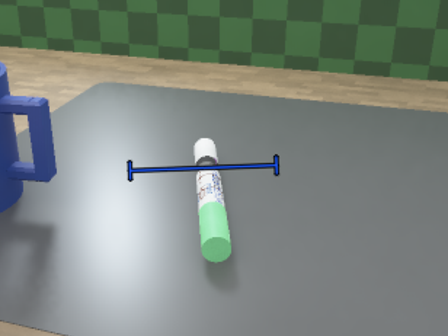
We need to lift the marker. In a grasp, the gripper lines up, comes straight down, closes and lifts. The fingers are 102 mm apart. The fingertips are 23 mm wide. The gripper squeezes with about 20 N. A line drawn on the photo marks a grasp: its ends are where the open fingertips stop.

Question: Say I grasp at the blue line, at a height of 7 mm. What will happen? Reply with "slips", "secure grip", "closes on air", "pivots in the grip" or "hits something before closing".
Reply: secure grip
